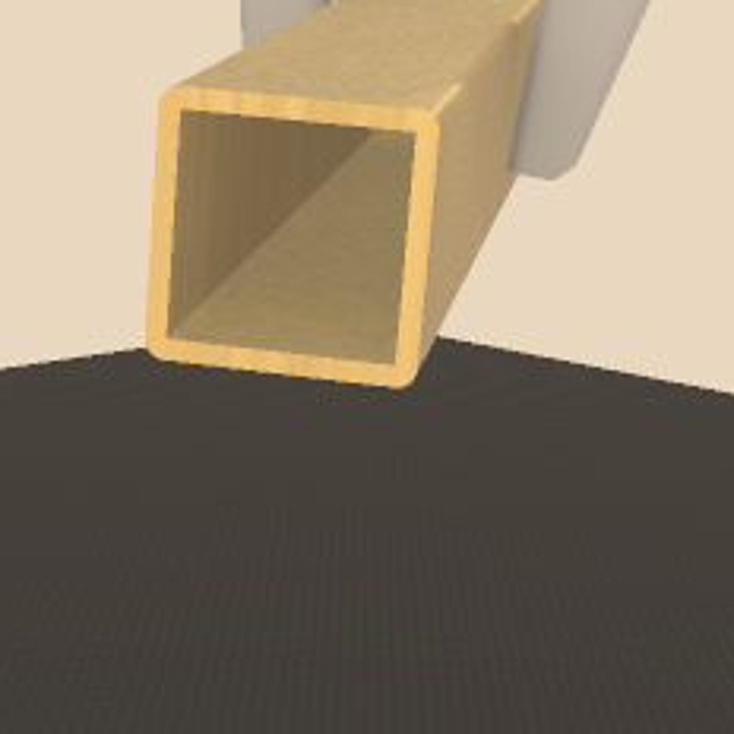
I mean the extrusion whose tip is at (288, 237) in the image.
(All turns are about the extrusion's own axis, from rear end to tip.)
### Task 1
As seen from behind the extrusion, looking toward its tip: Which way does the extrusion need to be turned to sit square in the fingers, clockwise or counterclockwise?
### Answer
Counterclockwise
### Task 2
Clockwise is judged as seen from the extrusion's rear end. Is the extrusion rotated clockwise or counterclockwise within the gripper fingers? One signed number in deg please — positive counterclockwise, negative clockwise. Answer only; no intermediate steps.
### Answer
-5.6
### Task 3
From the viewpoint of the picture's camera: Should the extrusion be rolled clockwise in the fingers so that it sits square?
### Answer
Yes
